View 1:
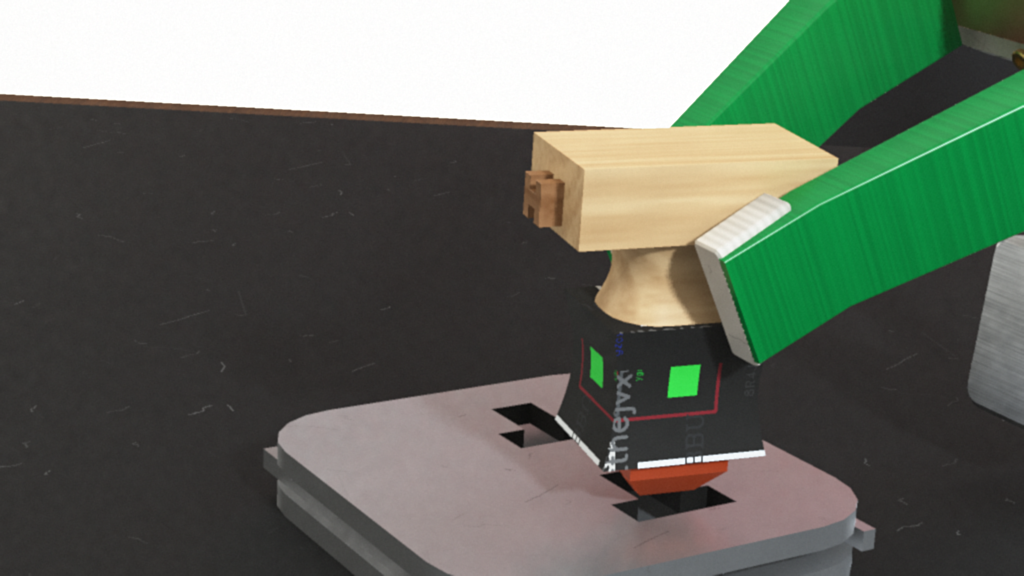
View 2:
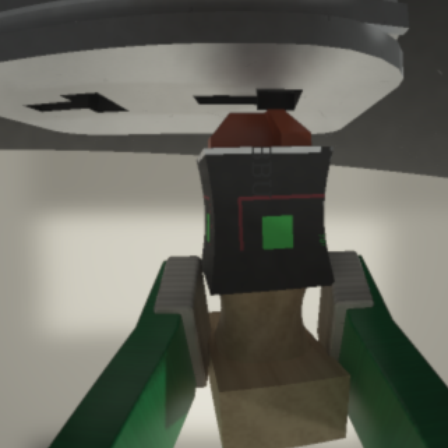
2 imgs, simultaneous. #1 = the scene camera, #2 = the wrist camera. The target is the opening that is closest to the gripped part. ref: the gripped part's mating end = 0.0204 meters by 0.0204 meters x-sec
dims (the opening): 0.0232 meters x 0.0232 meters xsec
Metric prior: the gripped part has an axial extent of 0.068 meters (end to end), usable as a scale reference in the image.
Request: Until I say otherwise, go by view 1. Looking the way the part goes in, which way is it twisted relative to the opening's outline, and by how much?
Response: Clockwise, 11°
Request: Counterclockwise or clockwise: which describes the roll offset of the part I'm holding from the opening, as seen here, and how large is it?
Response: Clockwise, 11°.
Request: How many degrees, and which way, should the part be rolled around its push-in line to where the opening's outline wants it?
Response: 11° counterclockwise.
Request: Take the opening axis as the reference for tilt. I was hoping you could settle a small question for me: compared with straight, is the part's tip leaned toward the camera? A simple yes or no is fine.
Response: No
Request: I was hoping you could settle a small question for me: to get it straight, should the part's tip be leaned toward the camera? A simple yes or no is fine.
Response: Yes
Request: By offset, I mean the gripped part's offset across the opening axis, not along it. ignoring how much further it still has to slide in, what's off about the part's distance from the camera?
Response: it's too close
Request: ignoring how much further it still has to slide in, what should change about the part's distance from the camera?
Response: make it farther
